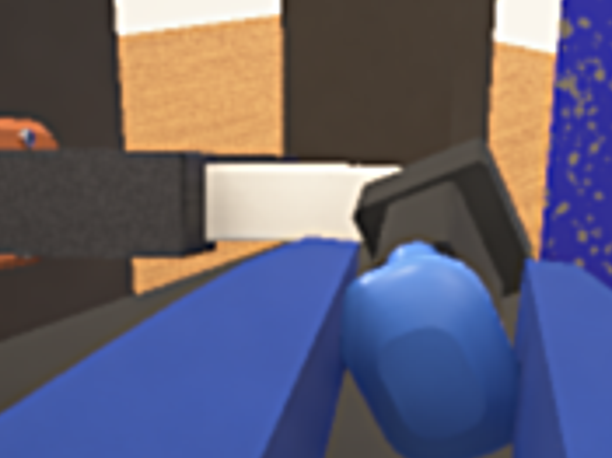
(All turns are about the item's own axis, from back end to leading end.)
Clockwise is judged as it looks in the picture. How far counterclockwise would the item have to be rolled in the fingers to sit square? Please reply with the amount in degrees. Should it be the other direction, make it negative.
-29
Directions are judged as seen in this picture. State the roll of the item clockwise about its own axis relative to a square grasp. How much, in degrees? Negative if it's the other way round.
-29
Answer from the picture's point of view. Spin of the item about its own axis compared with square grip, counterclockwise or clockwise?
Counterclockwise
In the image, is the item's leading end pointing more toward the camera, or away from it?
Away
